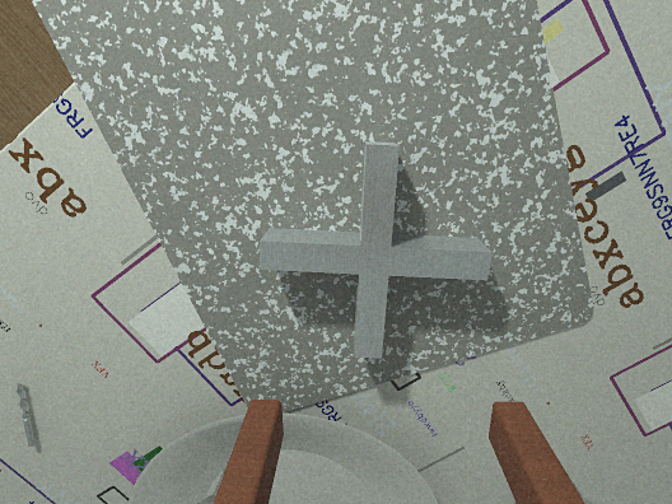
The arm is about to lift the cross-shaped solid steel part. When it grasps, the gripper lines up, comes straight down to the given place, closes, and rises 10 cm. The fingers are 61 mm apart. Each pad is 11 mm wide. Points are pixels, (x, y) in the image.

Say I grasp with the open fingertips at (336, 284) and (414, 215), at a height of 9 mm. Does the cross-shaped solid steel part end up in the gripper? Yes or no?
Yes
